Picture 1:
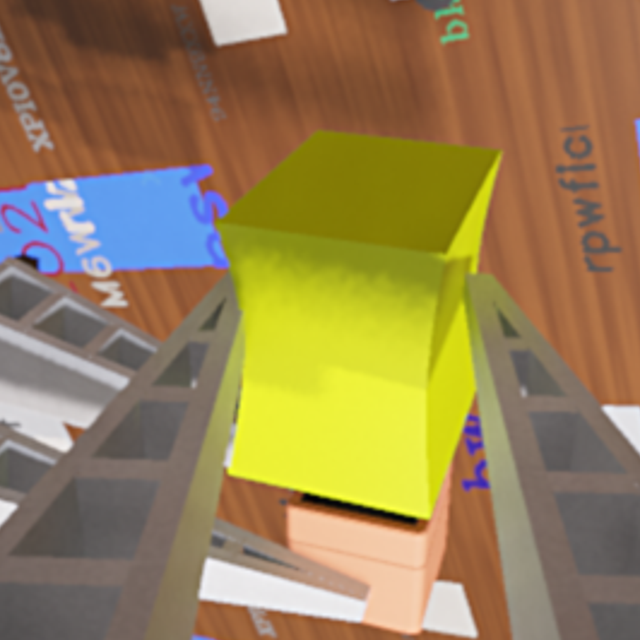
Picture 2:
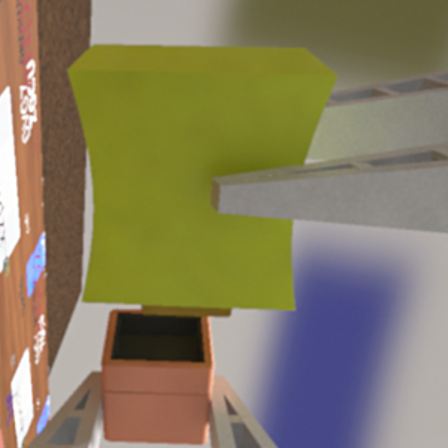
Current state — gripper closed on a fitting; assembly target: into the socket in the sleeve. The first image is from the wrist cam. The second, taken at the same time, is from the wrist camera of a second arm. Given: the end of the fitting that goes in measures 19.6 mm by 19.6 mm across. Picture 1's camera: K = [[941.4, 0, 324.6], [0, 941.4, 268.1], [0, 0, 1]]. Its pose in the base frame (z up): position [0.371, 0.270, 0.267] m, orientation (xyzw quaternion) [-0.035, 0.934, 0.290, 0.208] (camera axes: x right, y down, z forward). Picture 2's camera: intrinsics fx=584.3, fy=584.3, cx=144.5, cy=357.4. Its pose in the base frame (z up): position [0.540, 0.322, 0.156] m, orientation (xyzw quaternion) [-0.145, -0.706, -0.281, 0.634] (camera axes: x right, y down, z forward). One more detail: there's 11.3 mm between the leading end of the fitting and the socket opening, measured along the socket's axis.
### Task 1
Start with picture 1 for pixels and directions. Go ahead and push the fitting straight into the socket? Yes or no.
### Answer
No. Shift the fitting 1 mm right and 6 mm away from the camera. Then slide it straight in.
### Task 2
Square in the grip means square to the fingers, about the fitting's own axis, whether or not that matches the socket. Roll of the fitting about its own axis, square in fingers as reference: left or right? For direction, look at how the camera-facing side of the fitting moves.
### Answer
Left
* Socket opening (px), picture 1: [372, 476]
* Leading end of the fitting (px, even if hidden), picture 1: [365, 446]
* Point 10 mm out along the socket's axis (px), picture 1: [373, 432]
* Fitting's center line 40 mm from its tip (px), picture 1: [370, 239]
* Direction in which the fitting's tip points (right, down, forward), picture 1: [0.00, 0.90, 0.44]
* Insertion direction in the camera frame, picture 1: [0.00, 0.89, 0.45]
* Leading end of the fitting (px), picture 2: [186, 295]
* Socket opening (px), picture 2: [158, 335]
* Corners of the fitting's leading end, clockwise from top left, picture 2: [148, 275], [224, 278], [228, 317], [143, 314]
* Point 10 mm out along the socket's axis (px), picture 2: [159, 299]
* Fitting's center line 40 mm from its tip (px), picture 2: [196, 113]
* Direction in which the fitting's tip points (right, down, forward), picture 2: [-0.01, 0.82, 0.57]
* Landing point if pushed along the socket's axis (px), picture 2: [183, 336]
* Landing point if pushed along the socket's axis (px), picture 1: [364, 497]
